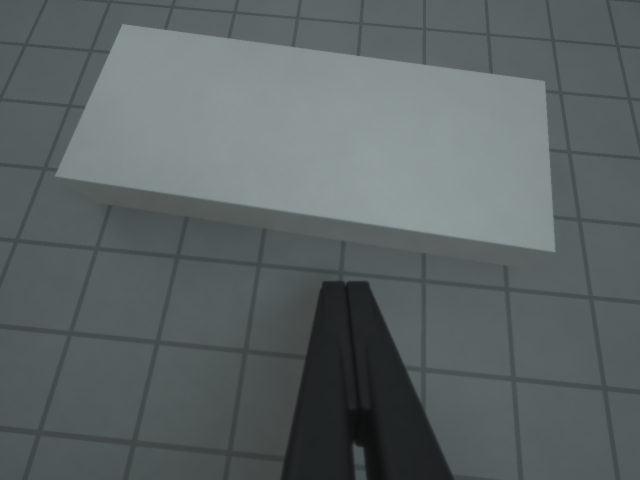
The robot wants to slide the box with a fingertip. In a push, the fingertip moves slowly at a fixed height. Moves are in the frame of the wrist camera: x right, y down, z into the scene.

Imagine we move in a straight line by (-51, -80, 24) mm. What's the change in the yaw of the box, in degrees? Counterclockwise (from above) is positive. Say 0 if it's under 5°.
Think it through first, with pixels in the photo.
The push goes from (344, 299) to (218, 99).
In the photo, it goes mostly up.
The center of mass is at (315, 143). Projected to the push's height, it's at (315, 136).
The push's line passes left of the center of mass.
Pushing up, left of the center of mass, turns it clockwise.
Answer: -26
